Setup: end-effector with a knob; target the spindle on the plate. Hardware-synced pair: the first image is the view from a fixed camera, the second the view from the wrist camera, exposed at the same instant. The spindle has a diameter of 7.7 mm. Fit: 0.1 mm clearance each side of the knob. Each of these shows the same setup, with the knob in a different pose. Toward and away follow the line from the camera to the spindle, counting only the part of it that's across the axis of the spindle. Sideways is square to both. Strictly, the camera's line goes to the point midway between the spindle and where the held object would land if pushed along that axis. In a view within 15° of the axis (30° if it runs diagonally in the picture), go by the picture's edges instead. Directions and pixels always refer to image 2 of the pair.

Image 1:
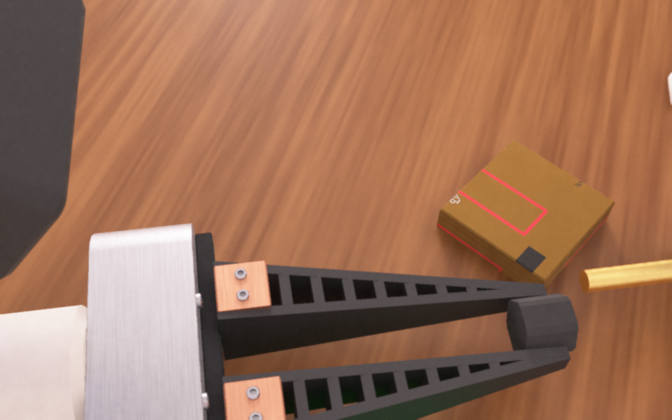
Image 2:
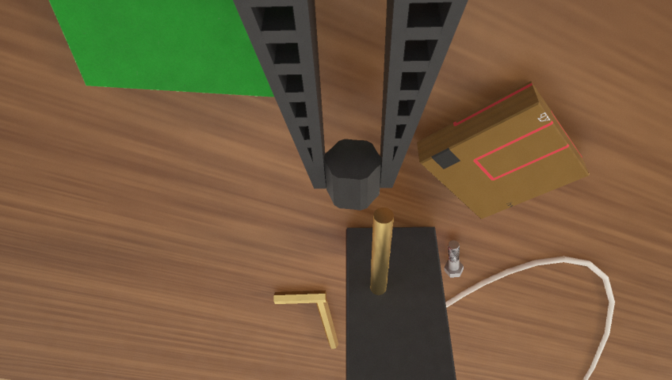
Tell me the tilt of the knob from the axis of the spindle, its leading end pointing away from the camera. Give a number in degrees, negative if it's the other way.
0

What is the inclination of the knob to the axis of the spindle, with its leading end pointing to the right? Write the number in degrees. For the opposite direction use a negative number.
0

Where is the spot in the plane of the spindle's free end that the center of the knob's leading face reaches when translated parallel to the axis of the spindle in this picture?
[353, 204]

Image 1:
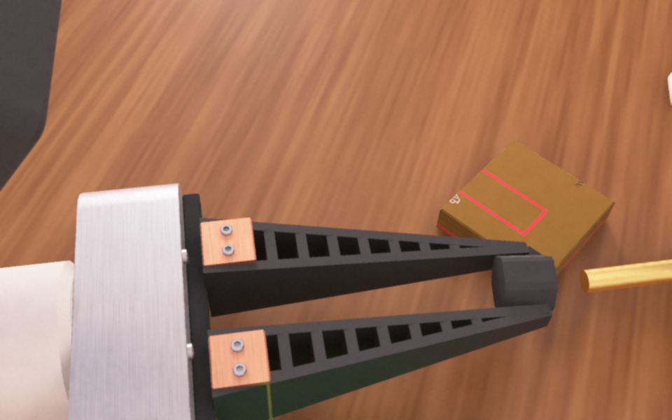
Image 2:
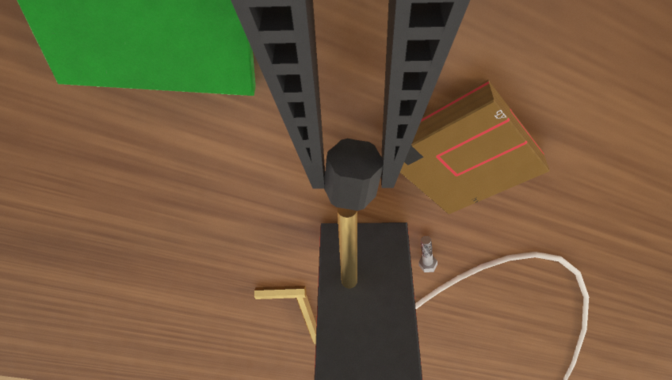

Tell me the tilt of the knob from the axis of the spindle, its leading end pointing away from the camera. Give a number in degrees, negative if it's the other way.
0

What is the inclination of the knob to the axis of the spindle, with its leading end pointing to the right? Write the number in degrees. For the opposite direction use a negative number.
-7

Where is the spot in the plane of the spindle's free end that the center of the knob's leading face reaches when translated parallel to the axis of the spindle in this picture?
[350, 209]

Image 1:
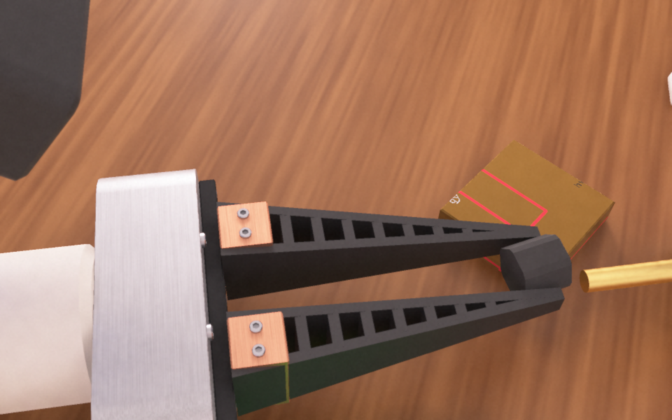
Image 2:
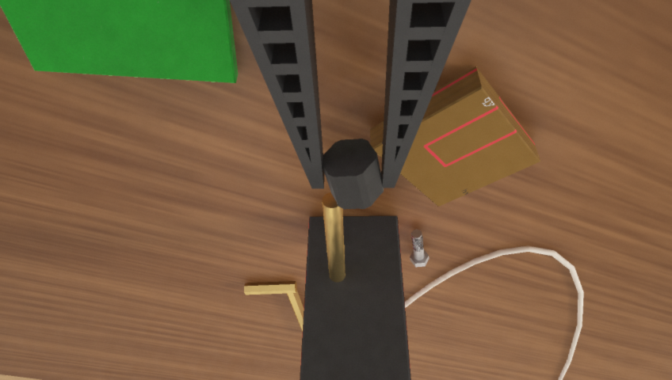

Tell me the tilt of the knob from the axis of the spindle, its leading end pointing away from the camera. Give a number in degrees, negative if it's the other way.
-4

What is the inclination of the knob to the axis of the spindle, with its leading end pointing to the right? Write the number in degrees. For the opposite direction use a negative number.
10

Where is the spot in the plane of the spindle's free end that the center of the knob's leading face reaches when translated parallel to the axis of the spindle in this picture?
[357, 200]

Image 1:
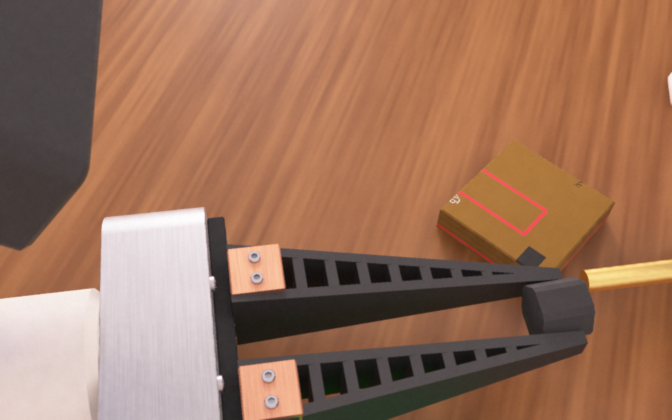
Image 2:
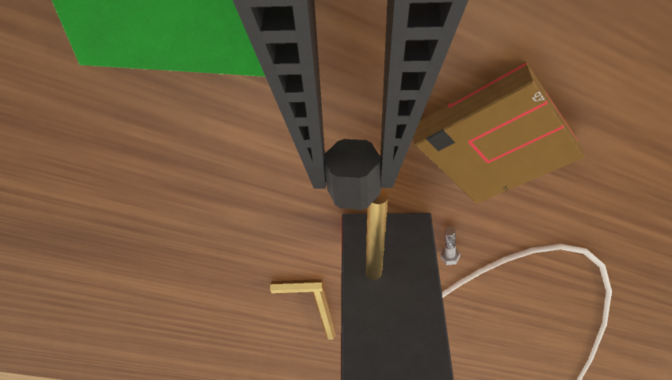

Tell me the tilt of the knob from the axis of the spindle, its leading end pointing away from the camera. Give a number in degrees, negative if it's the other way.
-2

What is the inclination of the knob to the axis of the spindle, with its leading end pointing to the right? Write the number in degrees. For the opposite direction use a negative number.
2

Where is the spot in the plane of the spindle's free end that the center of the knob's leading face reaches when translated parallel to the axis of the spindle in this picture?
[354, 196]

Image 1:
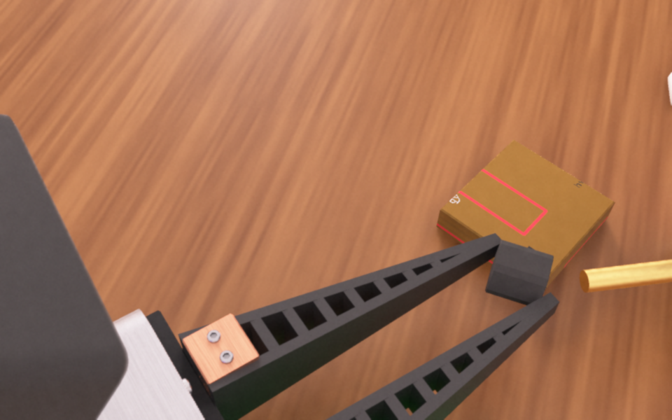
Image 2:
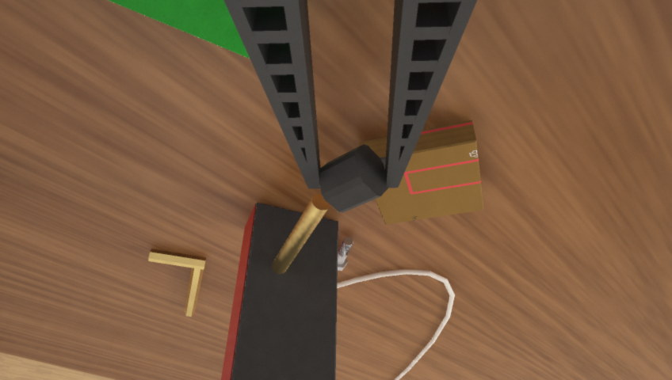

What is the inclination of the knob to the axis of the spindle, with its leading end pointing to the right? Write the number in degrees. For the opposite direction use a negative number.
-26

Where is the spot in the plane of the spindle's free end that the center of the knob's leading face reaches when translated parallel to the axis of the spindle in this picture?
[320, 208]
